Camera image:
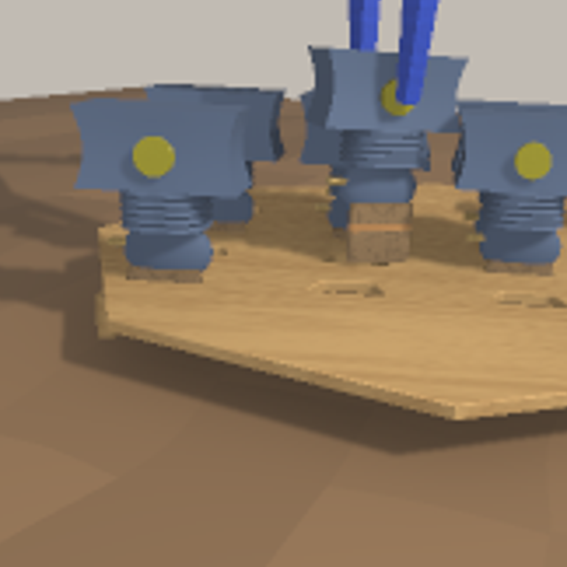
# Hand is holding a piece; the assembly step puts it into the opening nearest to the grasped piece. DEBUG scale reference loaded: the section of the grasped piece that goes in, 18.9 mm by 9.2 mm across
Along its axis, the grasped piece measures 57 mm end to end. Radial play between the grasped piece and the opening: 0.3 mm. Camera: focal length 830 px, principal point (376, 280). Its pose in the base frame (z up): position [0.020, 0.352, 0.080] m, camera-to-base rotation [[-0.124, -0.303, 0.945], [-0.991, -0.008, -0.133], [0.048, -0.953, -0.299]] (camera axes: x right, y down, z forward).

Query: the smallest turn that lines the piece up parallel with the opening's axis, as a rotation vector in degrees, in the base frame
[-2, -2, 0]
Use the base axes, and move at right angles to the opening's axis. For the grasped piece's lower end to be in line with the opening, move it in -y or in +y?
+y
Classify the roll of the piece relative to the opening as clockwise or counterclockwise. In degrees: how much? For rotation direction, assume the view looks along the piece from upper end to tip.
Counterclockwise, 26°
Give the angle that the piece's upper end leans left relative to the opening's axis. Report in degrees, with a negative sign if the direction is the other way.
-1
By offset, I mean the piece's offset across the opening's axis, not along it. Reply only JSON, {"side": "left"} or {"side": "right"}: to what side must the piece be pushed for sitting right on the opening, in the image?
{"side": "left"}
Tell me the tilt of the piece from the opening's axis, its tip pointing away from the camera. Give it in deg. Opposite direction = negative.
-2
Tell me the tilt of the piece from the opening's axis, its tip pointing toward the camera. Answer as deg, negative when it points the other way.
2
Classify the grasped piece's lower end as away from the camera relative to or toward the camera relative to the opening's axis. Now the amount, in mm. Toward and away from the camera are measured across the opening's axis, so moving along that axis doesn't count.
Hard to tell from this view: somewhere between 10.0 mm toward and 5.0 mm away. A closer look or another angle would help.
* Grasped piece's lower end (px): (372, 258)
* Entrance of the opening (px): (355, 258)
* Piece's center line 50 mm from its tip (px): (386, 80)
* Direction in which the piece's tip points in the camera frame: [-0.07, 0.96, 0.27]
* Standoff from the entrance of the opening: 0.5 mm
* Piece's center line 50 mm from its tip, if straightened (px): (381, 80)
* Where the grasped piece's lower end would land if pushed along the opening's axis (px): (372, 260)
